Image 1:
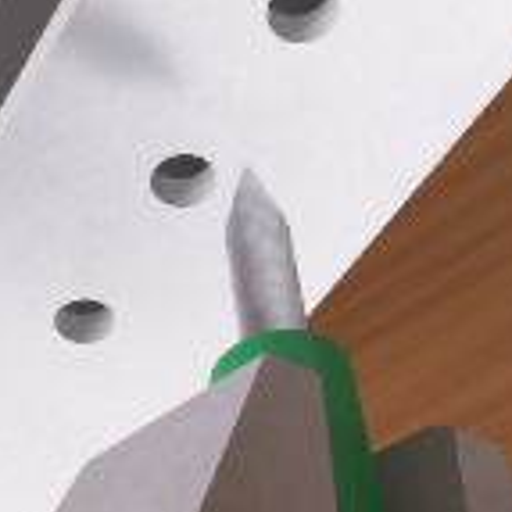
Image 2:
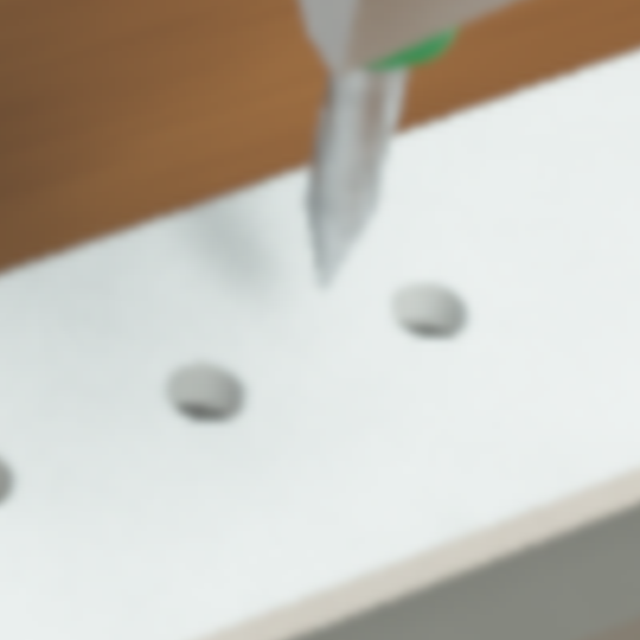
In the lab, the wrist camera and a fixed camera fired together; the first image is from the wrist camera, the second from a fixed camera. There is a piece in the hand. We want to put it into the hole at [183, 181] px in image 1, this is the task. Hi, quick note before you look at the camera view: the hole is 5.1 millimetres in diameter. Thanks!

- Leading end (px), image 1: (247, 170)
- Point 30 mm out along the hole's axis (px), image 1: (222, 493)
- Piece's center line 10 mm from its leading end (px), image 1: (262, 265)
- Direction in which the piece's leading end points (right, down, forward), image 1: [-0.11, -0.74, 0.66]
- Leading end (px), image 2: (323, 286)
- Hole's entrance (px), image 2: (206, 392)
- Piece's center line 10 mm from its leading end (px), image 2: (350, 157)
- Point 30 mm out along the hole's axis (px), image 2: (279, 5)
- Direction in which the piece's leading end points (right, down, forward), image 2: [-0.13, 0.58, 0.80]
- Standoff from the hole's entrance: 6 mm
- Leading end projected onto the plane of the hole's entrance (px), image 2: (307, 362)
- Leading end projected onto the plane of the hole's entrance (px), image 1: (237, 115)
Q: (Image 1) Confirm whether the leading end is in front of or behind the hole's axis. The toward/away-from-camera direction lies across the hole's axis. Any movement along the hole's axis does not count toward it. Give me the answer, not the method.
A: In front
